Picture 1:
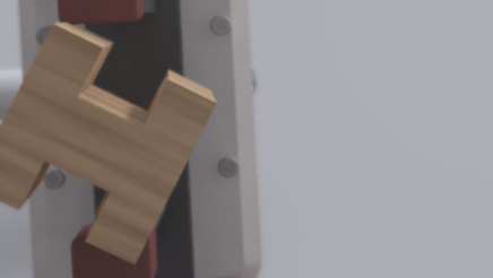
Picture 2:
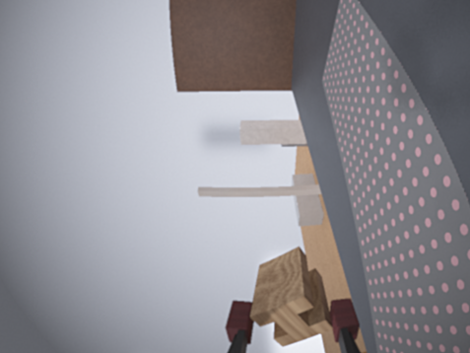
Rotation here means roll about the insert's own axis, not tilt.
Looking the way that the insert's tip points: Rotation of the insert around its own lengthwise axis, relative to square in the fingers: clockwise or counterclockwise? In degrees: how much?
29.8 deg counterclockwise
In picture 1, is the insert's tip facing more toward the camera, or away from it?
toward
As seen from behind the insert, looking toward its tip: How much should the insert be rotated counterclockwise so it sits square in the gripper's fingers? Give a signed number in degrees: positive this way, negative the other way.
-29.8
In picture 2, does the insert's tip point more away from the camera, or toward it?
away
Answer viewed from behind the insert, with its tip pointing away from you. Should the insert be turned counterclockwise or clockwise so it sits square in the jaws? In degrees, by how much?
29.8 deg clockwise
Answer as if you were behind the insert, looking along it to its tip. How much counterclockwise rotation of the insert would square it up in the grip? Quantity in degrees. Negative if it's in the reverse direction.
-29.8
